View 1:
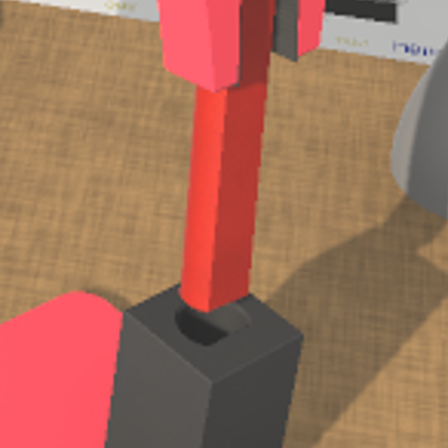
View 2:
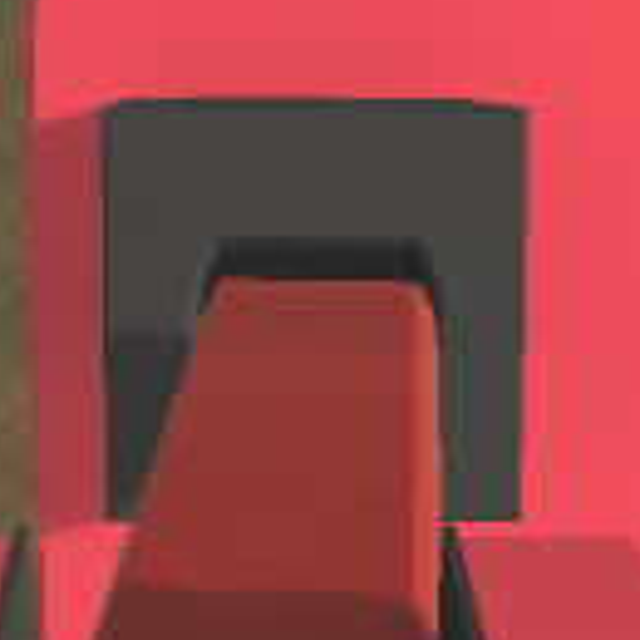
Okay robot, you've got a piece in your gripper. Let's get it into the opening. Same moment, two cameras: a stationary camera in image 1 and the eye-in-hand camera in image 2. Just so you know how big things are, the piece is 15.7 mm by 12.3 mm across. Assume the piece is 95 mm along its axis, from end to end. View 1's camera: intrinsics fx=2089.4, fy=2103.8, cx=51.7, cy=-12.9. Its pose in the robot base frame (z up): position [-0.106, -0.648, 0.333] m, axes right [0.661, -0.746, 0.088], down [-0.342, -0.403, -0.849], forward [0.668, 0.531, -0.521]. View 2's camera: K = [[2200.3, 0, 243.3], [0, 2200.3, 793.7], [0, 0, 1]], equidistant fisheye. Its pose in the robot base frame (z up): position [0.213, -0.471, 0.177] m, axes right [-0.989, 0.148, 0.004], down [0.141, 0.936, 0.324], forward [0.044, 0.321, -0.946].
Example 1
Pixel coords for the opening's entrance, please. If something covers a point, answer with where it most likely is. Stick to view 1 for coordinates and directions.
(213, 321)

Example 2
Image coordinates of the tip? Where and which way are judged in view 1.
(214, 298)

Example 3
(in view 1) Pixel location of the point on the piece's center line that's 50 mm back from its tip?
(231, 96)

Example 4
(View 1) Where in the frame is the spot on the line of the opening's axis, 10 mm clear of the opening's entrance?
(219, 287)

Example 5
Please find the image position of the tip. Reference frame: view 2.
(319, 340)

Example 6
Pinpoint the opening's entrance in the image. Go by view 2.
(315, 316)

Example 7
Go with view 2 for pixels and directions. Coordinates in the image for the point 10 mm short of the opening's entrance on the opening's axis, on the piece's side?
(321, 333)

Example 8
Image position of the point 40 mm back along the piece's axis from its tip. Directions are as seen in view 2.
(284, 565)

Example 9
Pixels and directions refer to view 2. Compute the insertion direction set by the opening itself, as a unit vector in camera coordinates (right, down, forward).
[0.00, -0.32, 0.95]

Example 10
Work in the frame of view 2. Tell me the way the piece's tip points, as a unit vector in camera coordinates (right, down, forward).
[0.08, -0.47, 0.88]

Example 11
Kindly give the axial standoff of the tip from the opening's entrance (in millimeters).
6.0 mm

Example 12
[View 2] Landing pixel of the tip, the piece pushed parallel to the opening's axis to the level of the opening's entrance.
(316, 330)

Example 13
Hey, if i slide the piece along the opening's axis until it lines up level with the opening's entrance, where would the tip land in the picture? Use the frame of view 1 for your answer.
(210, 319)

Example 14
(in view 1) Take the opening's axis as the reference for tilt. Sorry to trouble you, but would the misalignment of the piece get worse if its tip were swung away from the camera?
No

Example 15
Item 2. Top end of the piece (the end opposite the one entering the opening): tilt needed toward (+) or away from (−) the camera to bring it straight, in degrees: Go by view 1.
9°

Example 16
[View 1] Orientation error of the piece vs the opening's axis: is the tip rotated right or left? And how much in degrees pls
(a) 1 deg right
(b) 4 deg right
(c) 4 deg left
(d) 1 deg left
b

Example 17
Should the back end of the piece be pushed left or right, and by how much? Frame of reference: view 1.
Right, 4°

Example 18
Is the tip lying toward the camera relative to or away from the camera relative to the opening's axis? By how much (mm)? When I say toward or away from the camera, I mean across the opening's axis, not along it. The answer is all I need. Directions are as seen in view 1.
Away, 0.6 mm
